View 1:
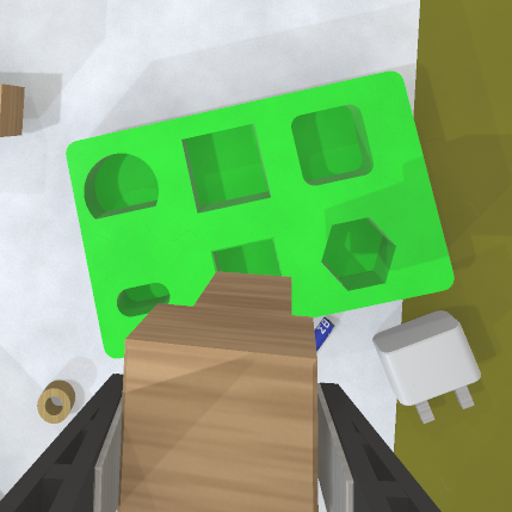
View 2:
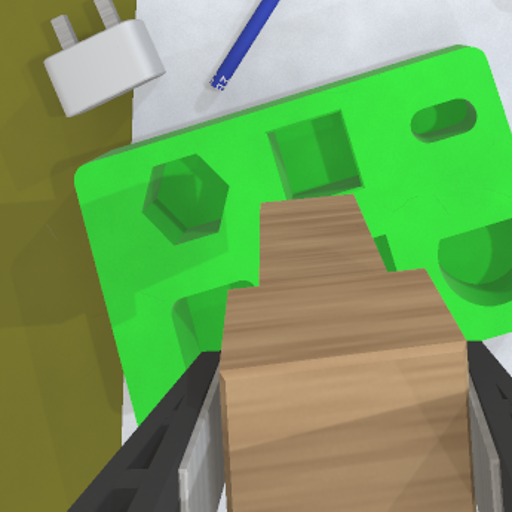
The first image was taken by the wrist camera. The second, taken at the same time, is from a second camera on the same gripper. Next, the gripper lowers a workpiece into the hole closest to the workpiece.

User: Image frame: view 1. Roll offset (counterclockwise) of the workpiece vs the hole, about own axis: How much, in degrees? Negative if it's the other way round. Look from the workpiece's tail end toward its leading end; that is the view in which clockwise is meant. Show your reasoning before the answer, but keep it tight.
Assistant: Across its leading end, its midline runs from (215, 310) to (291, 317)
Matched to the hole, that would run from (216, 319) to (290, 307)
So it's rolled about 14° clockwise
Final answer: -14
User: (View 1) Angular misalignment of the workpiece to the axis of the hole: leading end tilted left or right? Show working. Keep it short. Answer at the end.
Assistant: Leading end at (253, 313)
50 mm back along its center line: (236, 374)
If it were straight, that would be at (262, 391)
The difference has a component of 23.6 px left
At about 3.73 px/mm, that's 23.6 / 3.73 = 6.3 mm
Its tail end leans asin(6.3 / 50) = 7° that way, so its leading end points right
Final answer: Right
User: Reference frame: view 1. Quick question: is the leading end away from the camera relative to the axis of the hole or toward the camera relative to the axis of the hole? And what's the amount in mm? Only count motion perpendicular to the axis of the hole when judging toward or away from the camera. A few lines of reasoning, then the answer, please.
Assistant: View 1: leading end at (253, 313), hole at (250, 277)
View 2: leading end at (309, 245), hole at (314, 160)
Let g be the gap along the axis, d the offset away from view 1's camera, and s the offset to the right in view 1
s ≈ -0.8 mm
In view 1 it looks 12.7 mm out along the axis: 0.31 g + 0.95 d = 12.7
In view 2 it looks 24.0 mm out along the axis: 0.23 g - 0.88 d + 0.43 s = 24.0
Solving: g = 69.8 mm, d = -9.4 mm
Final answer: Toward, 9.4 mm
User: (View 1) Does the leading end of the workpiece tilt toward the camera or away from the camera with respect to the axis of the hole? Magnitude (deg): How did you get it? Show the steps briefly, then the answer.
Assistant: Leading end at (253, 313)
50 mm back along its center line: (236, 374)
If it were straight, that would be at (262, 391)
The difference has a component of 17.9 px toward the camera
At about 3.9 px/mm, that's 17.9 / 3.9 = 4.6 mm
Its tail end leans asin(4.6 / 50) = 5° that way, so its leading end points away from the camera
Final answer: Away, 5°
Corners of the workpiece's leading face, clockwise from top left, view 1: (216, 271), (291, 276), (291, 358), (214, 350)
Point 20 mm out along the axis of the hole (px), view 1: (252, 291)
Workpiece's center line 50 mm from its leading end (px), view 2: (328, 345)
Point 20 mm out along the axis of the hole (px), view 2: (311, 172)
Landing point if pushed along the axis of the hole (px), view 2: (320, 183)
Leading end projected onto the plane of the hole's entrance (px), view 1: (246, 258)
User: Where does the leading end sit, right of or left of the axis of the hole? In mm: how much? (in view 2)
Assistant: Right, 2.8 mm
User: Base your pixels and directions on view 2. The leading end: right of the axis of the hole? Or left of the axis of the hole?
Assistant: Right
